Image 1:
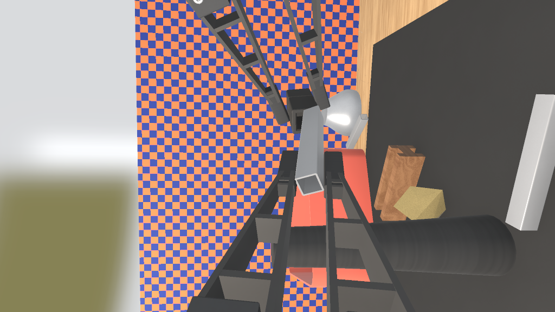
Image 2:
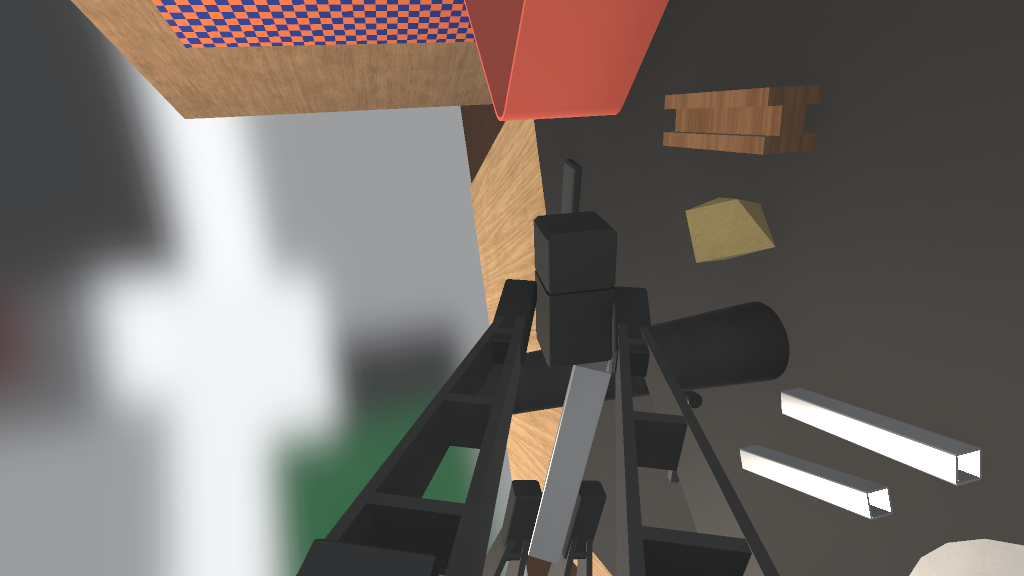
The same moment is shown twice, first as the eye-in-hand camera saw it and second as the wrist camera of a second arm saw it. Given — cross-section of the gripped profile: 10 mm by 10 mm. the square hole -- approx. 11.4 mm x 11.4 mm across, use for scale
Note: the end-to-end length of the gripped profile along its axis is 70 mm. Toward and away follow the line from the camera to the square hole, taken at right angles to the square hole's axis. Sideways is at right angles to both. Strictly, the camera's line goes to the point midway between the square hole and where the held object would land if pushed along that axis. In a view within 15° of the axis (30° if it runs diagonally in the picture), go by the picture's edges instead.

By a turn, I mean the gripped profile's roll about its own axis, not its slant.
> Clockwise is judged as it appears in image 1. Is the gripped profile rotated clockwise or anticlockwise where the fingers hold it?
anticlockwise

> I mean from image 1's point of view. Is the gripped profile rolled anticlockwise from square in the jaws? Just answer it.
yes
